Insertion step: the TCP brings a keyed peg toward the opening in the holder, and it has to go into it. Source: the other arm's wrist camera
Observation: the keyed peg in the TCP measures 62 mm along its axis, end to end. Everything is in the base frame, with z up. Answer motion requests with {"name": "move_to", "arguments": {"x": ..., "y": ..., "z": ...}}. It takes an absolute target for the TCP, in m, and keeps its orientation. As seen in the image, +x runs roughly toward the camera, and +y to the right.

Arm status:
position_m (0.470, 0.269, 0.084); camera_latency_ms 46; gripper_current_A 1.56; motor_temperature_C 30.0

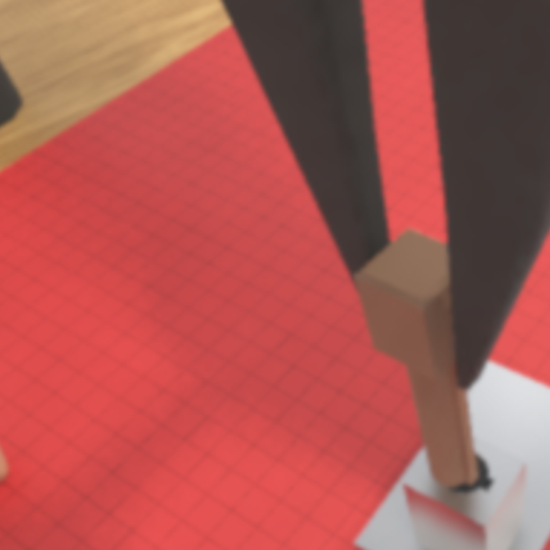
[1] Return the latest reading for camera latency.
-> 46 ms
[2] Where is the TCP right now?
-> (0.470, 0.269, 0.084)
